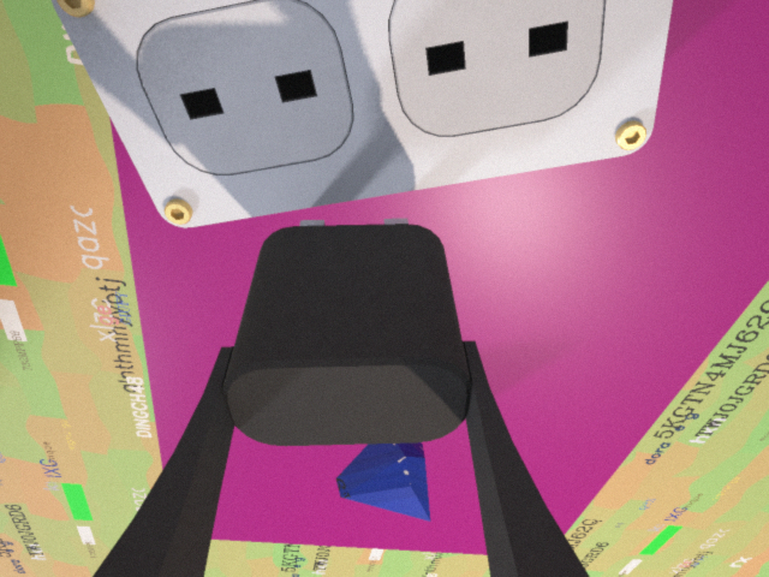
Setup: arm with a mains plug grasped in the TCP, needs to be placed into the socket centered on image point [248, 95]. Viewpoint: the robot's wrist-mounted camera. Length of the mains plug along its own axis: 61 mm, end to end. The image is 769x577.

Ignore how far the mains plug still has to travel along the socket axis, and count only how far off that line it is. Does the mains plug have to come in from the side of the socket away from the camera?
Yes
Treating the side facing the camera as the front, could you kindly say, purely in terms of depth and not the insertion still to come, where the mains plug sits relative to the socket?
Behind it
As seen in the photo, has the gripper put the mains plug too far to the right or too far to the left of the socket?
It has put it too far to the right.
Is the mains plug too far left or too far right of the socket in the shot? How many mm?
Right, 30.9 mm
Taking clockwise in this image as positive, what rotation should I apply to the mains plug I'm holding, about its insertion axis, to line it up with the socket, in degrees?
-9°
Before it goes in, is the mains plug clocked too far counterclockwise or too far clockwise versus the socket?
clockwise
